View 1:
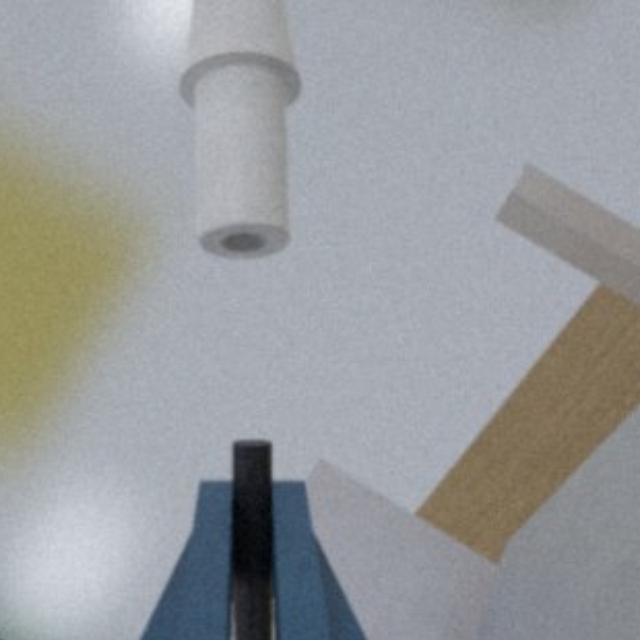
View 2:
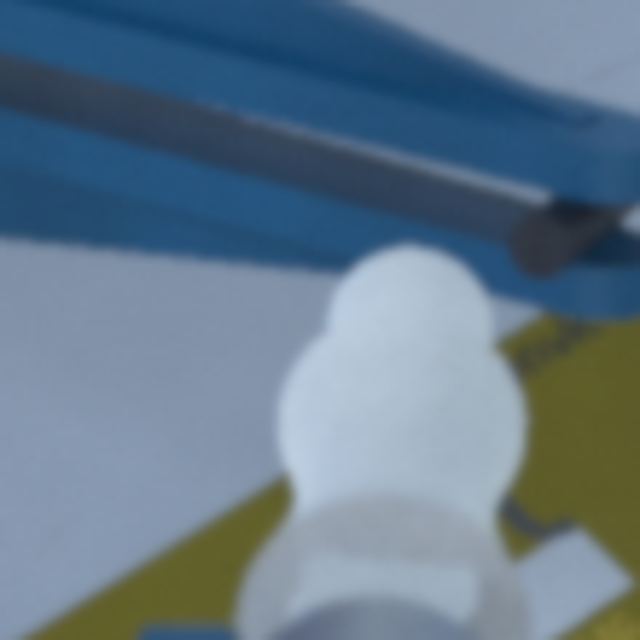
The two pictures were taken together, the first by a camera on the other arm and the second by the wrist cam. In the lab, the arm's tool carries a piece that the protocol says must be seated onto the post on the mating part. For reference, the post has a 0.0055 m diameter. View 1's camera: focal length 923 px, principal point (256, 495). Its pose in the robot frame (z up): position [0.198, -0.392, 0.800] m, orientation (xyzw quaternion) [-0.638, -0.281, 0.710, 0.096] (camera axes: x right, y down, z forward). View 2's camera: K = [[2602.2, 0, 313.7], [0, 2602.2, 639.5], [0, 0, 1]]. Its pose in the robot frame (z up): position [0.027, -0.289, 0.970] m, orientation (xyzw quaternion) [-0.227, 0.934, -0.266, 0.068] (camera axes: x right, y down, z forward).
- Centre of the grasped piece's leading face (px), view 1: (244, 242)
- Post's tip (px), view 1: (251, 442)
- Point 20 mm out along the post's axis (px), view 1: (251, 291)
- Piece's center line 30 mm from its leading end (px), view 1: (238, 25)
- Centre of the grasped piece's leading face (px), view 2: (410, 325)
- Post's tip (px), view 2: (539, 246)
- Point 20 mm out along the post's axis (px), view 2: (451, 315)
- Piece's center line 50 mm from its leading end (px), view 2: (385, 609)
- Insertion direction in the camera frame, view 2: [0.40, -0.38, 0.83]
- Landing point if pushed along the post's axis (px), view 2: (528, 234)
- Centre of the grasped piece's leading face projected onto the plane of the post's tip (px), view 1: (245, 443)

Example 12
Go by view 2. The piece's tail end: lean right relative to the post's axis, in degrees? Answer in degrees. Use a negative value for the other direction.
+20

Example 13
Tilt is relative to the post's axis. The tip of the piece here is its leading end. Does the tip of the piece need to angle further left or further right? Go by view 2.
Further right

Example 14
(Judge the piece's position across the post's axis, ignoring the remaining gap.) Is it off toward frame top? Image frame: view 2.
Yes

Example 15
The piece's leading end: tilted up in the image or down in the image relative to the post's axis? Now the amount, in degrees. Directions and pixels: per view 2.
Up, 1°
